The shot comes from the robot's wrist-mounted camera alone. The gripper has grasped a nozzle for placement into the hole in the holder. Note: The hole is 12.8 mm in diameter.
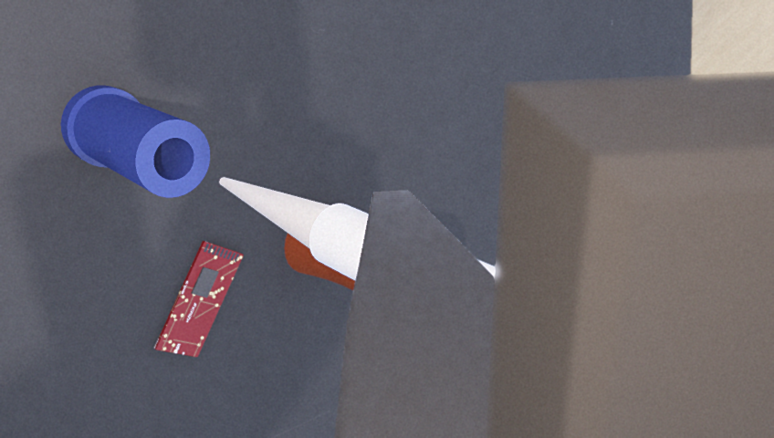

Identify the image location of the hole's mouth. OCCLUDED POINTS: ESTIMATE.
(174, 159)
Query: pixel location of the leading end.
(223, 181)
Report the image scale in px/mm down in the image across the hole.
3.4
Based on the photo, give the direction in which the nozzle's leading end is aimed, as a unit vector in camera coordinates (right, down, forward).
[-0.68, -0.28, 0.68]
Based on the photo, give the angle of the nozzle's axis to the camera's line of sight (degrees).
34°
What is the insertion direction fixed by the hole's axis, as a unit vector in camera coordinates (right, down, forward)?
[-0.68, -0.28, 0.68]
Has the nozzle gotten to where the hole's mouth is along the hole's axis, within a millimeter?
no
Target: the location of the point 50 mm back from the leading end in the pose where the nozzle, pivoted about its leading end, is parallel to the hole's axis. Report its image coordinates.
(341, 237)
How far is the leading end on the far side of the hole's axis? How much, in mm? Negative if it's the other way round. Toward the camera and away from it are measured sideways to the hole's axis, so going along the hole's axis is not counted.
1
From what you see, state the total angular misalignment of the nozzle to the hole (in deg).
0°
